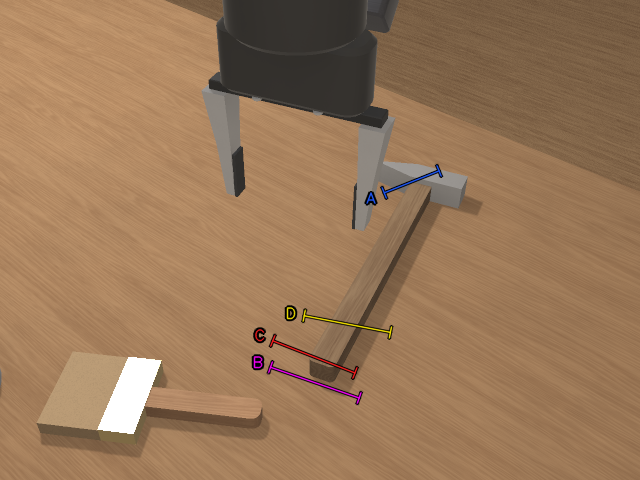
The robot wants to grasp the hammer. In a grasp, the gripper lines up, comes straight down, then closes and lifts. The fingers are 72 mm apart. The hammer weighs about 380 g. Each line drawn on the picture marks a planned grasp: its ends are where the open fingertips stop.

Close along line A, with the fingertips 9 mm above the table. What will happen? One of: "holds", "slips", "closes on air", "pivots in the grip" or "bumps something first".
holds
